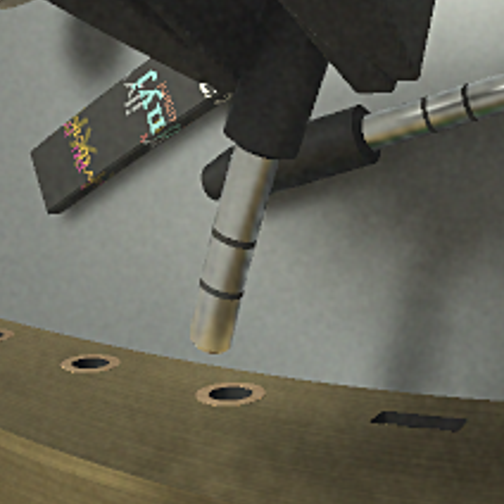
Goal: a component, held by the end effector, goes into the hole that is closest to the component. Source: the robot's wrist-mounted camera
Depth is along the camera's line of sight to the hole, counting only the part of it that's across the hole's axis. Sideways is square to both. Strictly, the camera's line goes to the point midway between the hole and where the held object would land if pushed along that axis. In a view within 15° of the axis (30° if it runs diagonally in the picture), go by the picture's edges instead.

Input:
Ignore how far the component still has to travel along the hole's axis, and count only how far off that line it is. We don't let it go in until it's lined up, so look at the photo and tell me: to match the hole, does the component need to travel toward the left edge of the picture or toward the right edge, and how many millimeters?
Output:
Toward the right edge, 2 mm
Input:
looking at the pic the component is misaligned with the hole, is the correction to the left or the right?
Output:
to the right
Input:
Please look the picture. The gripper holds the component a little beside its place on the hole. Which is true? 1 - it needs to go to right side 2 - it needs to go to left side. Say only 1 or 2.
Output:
1
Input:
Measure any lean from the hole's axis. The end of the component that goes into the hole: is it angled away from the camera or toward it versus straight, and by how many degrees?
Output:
Away from the camera, 14.3°
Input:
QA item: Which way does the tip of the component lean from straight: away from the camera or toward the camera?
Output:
The tip leans 14.3° away from the camera.
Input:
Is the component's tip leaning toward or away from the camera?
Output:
It's leaning away from the camera.
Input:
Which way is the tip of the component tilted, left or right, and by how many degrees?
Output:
Left, 16.2 degrees
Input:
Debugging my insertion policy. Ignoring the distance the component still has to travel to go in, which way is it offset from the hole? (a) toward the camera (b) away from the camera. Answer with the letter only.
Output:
a
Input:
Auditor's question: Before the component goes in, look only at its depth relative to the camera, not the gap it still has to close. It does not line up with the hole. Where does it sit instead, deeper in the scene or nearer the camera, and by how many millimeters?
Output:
Nearer the camera, 3 mm
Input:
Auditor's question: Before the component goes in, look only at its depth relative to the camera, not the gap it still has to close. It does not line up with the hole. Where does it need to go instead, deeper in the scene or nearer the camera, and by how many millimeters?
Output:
Deeper in the scene, 3 mm
